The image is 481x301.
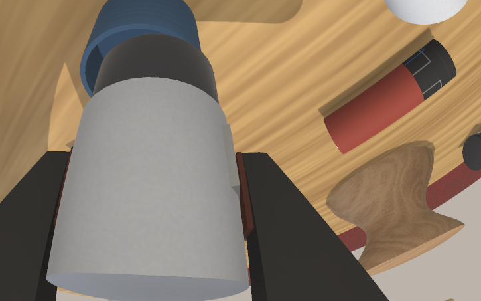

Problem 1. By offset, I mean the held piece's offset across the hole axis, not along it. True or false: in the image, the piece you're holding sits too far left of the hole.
False
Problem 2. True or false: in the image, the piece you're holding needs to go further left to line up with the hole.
True
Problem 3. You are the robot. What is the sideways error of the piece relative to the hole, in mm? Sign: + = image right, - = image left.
+4.2 mm
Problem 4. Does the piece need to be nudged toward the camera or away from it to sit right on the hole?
Away from it
